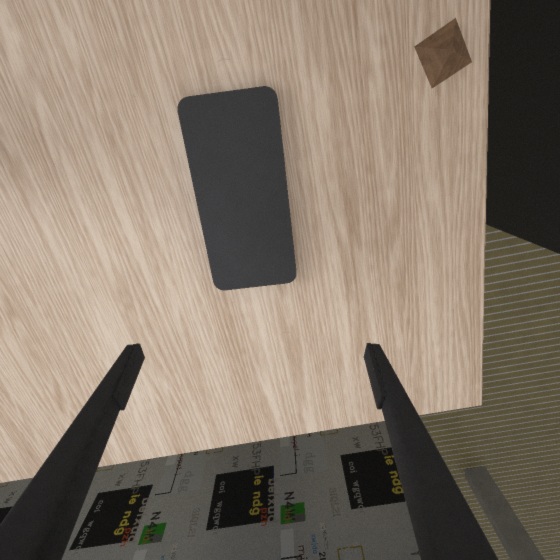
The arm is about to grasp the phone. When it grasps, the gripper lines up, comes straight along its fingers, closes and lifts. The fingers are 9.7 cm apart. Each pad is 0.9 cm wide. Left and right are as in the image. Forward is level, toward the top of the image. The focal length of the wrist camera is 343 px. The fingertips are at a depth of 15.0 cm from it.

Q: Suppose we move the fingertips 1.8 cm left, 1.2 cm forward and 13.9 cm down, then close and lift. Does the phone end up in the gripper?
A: Yes

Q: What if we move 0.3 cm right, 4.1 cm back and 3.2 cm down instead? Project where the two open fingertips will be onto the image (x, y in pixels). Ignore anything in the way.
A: (179, 378) and (350, 378)

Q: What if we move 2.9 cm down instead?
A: (163, 318) and (351, 317)

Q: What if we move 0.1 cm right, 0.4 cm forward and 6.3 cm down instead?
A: (181, 285) and (342, 285)

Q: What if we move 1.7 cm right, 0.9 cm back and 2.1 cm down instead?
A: (194, 341) and (385, 340)
